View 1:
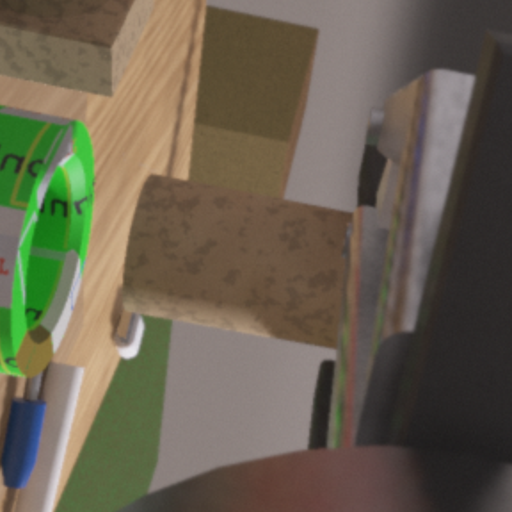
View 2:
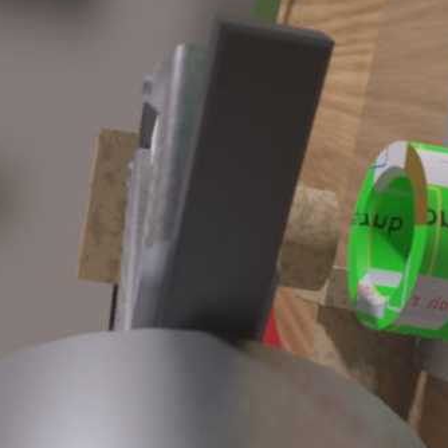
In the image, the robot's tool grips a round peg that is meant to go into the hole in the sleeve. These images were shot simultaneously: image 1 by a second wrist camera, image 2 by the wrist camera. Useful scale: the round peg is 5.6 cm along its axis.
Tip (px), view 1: (140, 242)
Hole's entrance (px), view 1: (57, 249)
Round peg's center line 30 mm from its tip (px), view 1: (309, 274)
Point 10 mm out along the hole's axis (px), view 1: (115, 260)
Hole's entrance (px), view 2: (383, 234)
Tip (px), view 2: (321, 241)
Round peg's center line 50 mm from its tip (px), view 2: (115, 209)
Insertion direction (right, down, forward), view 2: [0.99, 0.15, 0.06]
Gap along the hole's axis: 14.0 mm
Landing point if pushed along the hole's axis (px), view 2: (378, 250)
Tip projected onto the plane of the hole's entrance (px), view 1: (59, 227)
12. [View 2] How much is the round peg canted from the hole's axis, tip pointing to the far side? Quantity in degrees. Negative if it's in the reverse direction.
0
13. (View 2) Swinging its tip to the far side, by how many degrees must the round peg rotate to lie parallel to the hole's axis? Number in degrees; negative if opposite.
0
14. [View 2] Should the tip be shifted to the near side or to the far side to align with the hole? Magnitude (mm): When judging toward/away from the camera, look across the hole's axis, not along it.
Near side, 1.7 mm
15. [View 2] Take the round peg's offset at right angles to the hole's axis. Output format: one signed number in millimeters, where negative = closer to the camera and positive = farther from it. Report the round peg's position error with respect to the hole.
1.7
